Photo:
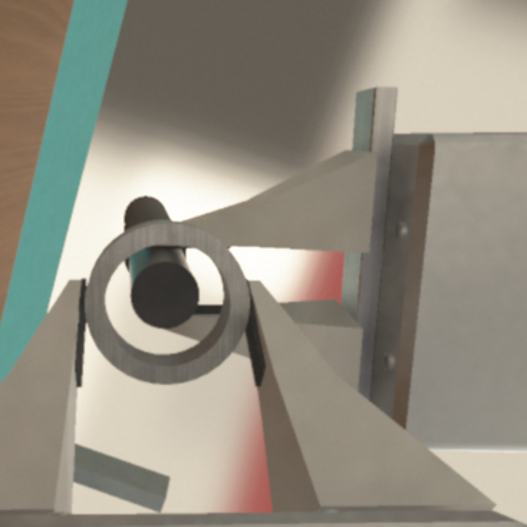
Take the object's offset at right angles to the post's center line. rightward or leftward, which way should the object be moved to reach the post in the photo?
rightward
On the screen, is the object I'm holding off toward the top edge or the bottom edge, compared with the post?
top
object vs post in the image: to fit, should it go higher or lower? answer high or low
low
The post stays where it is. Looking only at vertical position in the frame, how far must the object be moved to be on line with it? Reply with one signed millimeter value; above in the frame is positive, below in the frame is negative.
-4.7 mm
